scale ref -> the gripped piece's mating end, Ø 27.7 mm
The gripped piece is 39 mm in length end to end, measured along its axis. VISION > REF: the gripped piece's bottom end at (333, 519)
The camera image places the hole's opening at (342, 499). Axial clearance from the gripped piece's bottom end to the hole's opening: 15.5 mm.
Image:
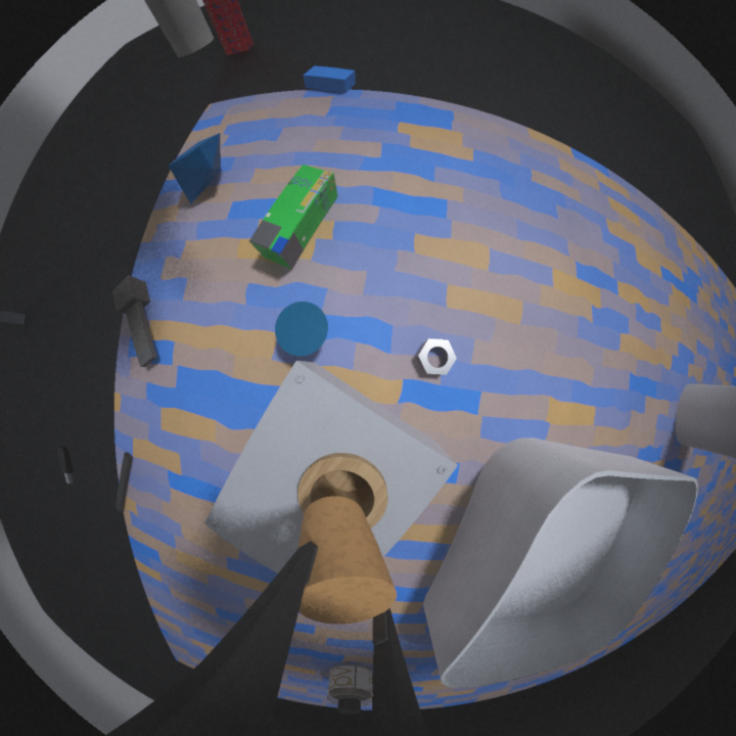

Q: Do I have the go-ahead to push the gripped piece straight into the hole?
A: Not yet. Tilt the gripped piece's back end 13 deg to the left and 10 deg nearer to the camera, pivoting on its leading end. Move the gripped piece 1.7 mm to the right and 1.6 mm nearer to the camera. Then slide it straight in.
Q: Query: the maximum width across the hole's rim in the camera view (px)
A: 65
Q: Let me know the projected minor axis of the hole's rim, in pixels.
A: 55
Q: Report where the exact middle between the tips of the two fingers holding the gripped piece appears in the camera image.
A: (347, 579)
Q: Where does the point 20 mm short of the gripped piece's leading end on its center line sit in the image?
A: (338, 557)
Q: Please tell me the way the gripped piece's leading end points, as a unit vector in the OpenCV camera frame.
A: [-0.18, -0.21, 0.96]
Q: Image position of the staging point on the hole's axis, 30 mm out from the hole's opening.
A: (334, 537)
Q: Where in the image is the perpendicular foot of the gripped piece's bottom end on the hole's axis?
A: (338, 516)
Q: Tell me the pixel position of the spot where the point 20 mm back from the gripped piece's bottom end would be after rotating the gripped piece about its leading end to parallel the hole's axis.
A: (327, 548)
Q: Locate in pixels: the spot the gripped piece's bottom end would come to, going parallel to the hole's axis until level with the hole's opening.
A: (337, 501)
